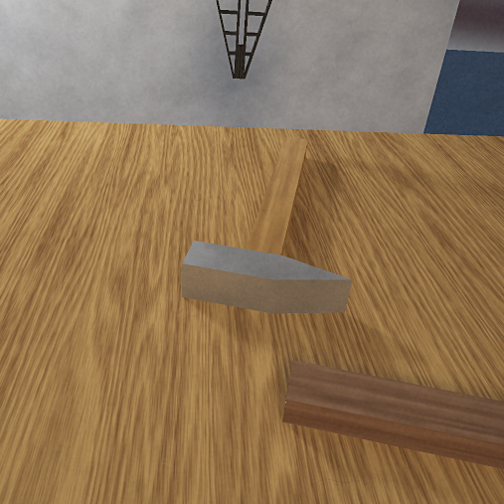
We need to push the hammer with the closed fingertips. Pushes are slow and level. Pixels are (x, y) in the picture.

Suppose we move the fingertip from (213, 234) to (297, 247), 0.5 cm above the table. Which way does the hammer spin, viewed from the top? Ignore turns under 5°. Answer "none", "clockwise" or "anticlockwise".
clockwise
